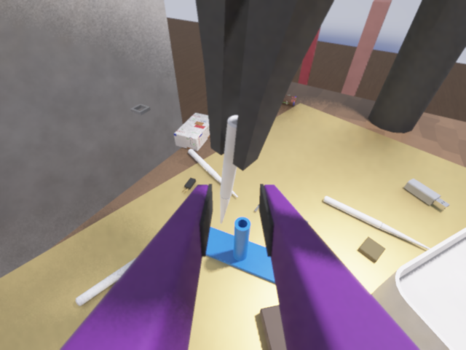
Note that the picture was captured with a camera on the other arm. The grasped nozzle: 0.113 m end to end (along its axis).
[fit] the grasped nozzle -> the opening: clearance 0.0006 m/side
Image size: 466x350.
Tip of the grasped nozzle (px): (221, 223)
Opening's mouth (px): (242, 223)
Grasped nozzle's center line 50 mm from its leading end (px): (225, 193)
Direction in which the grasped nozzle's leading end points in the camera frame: [-0.10, 0.56, 0.82]
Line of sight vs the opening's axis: 35°
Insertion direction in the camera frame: [-0.02, 0.74, 0.68]
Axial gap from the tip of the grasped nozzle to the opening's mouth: 0.03 cm
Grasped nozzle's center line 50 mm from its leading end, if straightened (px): (220, 179)
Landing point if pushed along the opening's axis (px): (221, 223)
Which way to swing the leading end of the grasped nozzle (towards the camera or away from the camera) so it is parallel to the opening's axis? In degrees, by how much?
Towards, 13°
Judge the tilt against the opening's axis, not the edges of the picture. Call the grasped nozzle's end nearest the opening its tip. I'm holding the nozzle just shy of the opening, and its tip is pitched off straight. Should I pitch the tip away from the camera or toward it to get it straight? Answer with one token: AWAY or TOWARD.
TOWARD
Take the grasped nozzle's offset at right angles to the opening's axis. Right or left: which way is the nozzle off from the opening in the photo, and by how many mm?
Left, 17.5 mm
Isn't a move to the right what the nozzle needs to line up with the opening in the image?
Yes
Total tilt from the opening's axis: 14°
